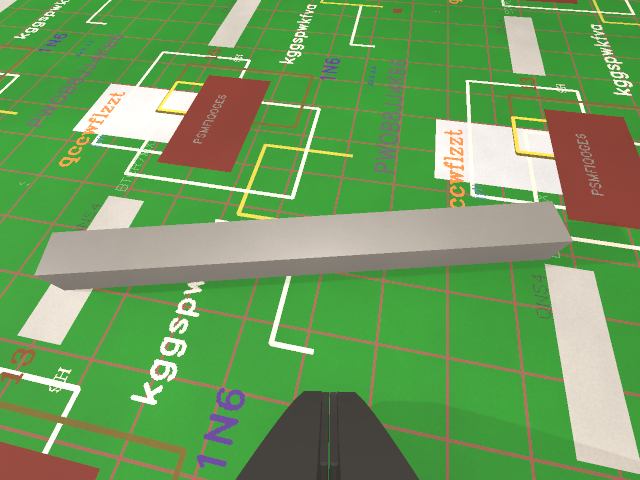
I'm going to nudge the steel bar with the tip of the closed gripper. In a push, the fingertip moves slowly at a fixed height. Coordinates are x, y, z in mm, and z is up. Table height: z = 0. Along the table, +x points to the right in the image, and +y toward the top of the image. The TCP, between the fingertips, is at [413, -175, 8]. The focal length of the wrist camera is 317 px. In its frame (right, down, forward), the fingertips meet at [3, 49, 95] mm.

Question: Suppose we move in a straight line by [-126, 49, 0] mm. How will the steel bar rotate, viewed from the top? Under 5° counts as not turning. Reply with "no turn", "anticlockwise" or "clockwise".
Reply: no turn

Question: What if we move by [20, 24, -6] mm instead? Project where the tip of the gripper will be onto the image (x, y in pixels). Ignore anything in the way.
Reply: [383, 325]
